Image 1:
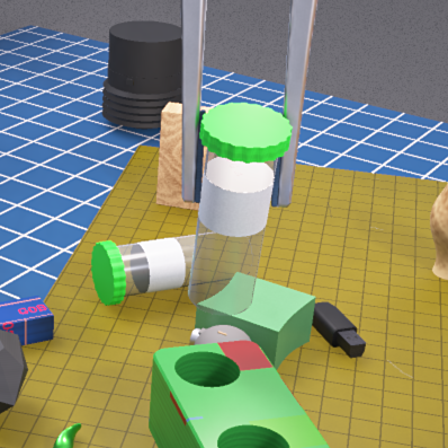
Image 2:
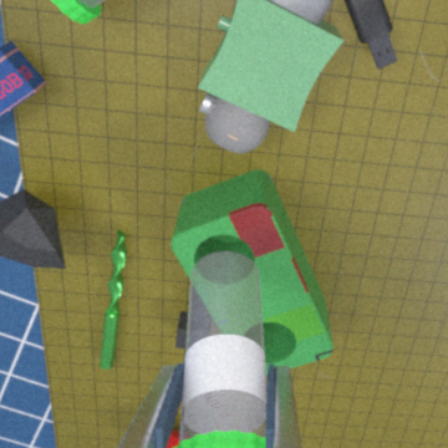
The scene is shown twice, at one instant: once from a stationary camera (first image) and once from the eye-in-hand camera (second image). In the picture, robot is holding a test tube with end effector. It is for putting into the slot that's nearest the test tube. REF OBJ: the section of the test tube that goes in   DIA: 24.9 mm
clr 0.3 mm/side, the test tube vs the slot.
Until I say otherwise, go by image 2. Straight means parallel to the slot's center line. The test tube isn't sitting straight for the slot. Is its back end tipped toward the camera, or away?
Away
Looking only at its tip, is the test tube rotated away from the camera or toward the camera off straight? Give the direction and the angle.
Toward the camera, 8.5°
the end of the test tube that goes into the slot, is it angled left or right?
left
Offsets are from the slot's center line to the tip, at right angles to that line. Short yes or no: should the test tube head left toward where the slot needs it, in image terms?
Yes
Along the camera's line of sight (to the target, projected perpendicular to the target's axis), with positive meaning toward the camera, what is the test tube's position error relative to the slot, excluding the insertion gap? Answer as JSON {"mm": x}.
{"mm": 11.9}
